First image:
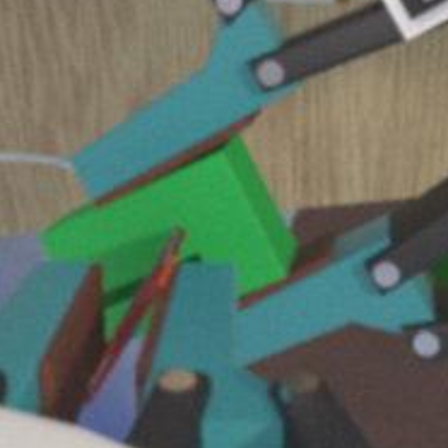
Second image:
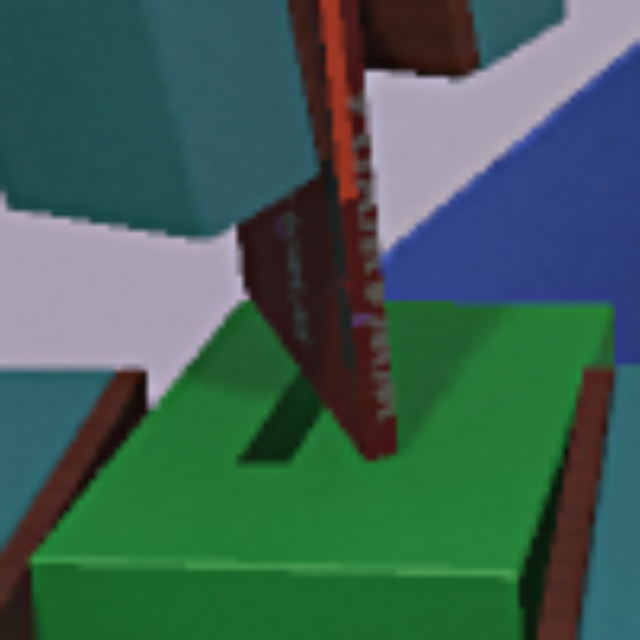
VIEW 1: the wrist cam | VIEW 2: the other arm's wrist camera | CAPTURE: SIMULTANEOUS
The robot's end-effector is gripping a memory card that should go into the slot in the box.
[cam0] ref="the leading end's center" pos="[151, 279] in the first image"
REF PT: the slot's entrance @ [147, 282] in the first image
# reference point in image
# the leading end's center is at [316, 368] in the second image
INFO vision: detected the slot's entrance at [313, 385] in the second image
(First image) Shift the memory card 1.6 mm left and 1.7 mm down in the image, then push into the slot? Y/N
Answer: No. Tilt the memory card's rear end 9° left and 5° down in the image, pivoting on its leading end. Turn it 32° clockwise, as seen from its rear end. Then make that move, and slide it straight in.
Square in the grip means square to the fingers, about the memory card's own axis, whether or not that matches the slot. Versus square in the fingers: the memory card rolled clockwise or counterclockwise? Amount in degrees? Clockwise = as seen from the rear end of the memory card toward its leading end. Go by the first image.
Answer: 32° clockwise
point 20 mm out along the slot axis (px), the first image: [112, 327]
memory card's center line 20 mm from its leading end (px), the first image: [133, 316]
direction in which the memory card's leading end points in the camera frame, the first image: [0.06, -0.12, 0.99]
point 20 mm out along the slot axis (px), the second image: [298, 84]
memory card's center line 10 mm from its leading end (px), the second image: [301, 227]
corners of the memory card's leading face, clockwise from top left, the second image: [243, 292], [273, 284], [398, 455], [365, 465]
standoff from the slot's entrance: 2.0 mm
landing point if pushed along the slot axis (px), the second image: [317, 398]
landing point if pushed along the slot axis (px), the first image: [154, 275]
